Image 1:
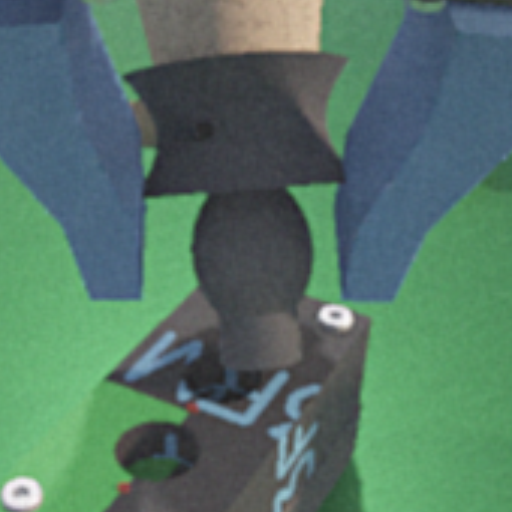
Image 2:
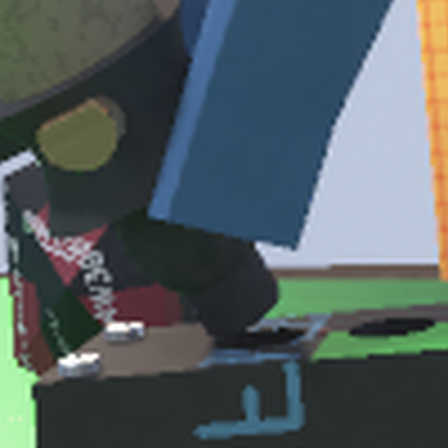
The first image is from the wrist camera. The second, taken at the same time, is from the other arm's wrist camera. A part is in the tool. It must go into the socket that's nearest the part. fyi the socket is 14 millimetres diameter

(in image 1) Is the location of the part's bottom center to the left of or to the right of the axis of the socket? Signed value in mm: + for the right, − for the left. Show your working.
Bottom at (261, 362), socket at (221, 376)
Gap along the axis ≈ 3.2 mm
Pushed straight in, it lands at (260, 377)
Its miss has a component of 39.3 px to the right
Scale that way ≈ 5.79 px/mm
Offset = 39.3 / 5.79 = 6.8 mm
=> 6.8

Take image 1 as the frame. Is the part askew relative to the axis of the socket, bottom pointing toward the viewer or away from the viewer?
toward

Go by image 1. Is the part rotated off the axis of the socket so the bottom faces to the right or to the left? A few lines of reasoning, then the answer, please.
Bottom at (261, 362)
50 mm back along its center line: (236, 68)
If it were straight, that would be at (274, 89)
The difference has a component of 38.2 px to the left
At about 6.62 px/mm, that's 38.2 / 6.62 = 5.8 mm
Its back end leans asin(5.8 / 50) = 7° that way, so its bottom points to the right
=> right
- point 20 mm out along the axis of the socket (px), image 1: (223, 280)
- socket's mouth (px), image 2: (260, 338)
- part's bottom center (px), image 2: (245, 312)
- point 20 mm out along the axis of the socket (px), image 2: (249, 211)
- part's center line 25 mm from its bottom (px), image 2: (165, 187)
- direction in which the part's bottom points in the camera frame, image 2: [0.44, 0.85, 0.30]
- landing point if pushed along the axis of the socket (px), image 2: (247, 331)

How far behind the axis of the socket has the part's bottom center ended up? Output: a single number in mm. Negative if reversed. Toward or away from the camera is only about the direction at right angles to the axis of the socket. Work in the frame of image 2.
6.5
